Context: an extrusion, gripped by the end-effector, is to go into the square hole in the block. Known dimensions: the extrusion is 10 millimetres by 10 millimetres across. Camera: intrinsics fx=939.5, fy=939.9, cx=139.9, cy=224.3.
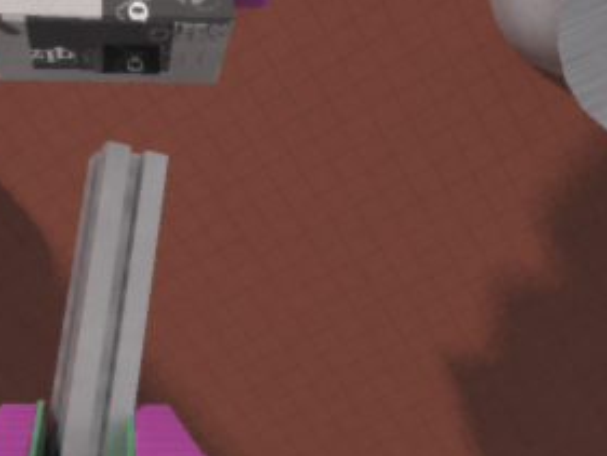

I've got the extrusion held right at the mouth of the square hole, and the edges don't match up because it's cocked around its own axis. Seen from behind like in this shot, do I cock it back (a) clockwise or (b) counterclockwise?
b

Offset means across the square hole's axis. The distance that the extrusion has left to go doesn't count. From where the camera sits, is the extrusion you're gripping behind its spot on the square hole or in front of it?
Behind

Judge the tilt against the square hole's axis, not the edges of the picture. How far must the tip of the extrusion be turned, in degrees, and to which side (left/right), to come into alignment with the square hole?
7 degrees, left

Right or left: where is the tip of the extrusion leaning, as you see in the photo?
right
